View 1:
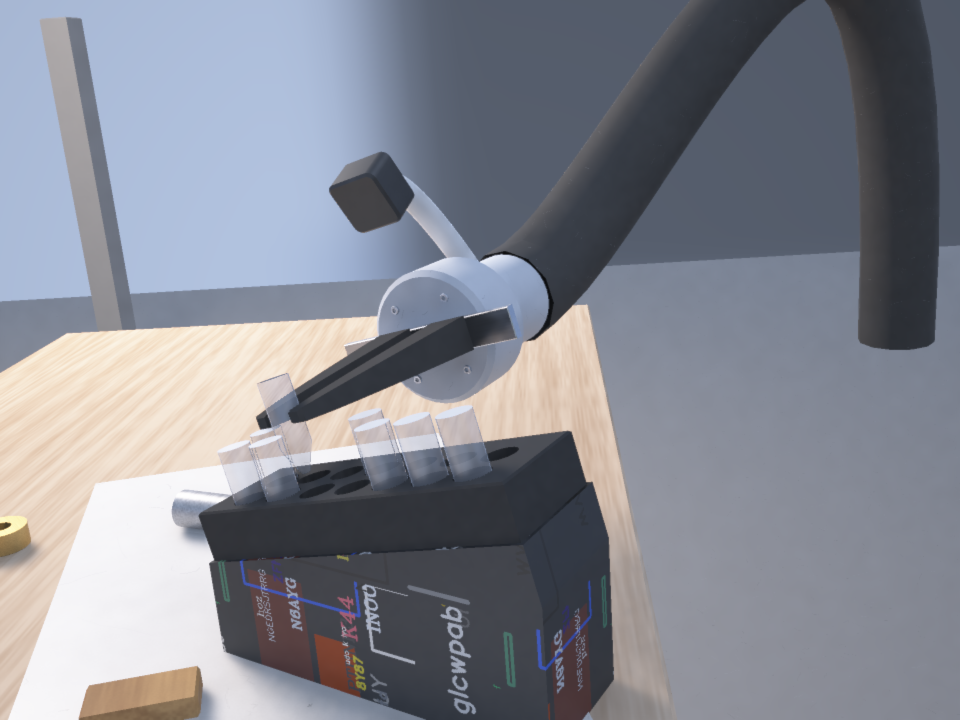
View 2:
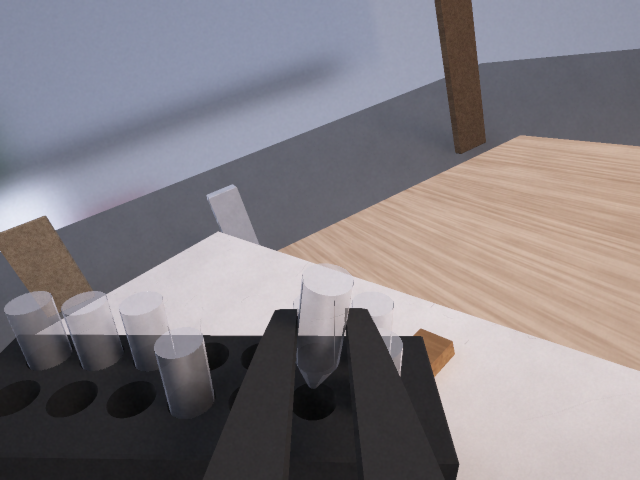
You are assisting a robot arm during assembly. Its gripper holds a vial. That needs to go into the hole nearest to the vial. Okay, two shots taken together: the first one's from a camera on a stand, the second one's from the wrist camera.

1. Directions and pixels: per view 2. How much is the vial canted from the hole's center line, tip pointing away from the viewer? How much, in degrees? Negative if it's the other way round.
6
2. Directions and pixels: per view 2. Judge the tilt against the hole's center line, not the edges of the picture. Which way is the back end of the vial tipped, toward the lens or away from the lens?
Toward the lens
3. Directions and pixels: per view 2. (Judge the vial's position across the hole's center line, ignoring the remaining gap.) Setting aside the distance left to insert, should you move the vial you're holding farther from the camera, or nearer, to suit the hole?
Nearer
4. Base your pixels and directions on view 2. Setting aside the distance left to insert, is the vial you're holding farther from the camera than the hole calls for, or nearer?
Farther
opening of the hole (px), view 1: [313, 476]
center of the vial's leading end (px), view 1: [306, 472]
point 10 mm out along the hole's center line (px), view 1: [307, 456]
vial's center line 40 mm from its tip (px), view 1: [275, 388]
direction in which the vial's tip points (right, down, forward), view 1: [0.34, 0.94, 0.00]
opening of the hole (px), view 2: [313, 400]
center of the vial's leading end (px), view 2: [313, 384]
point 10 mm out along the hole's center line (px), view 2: [312, 378]
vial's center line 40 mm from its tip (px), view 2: [326, 292]
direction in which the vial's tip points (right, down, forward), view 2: [-0.10, 0.84, 0.53]
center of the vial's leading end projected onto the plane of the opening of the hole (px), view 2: [313, 391]
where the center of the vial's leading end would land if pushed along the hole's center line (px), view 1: [308, 480]
